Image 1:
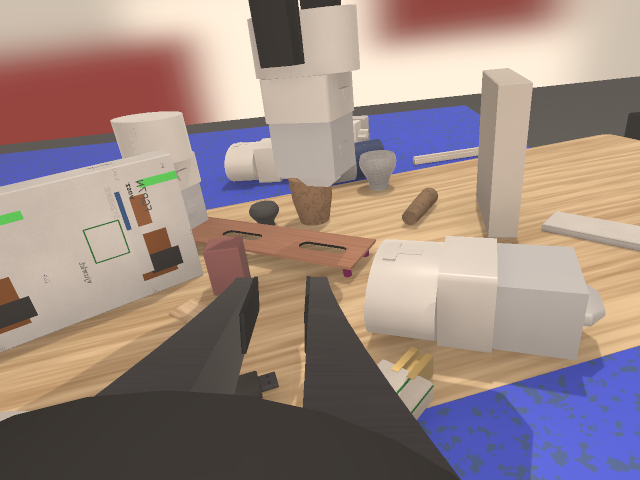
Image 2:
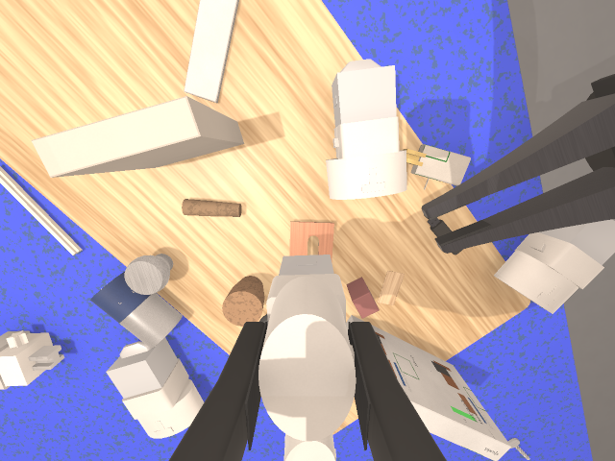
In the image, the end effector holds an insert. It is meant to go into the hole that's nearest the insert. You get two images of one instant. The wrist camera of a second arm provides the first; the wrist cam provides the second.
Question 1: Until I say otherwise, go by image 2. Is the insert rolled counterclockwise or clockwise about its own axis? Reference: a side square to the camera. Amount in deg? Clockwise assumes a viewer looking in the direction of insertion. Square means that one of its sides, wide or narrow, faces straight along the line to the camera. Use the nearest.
2 degrees counterclockwise

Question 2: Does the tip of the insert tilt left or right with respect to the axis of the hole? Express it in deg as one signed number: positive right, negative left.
+1

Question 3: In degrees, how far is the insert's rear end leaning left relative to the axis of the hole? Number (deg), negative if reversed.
+1

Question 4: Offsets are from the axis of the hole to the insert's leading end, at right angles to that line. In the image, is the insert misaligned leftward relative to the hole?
Yes

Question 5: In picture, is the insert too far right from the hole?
No

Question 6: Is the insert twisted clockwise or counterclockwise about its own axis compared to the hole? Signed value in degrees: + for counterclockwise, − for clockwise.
+4
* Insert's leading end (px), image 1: (318,185)
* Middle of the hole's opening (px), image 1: (322,247)
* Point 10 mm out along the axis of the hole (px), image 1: (320,232)
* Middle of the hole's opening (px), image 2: (312,253)
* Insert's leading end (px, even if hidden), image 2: (307,274)
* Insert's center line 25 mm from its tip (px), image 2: (307,292)
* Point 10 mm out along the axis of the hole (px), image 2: (313,258)
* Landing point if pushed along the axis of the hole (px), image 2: (306,254)
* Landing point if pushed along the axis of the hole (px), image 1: (325,243)
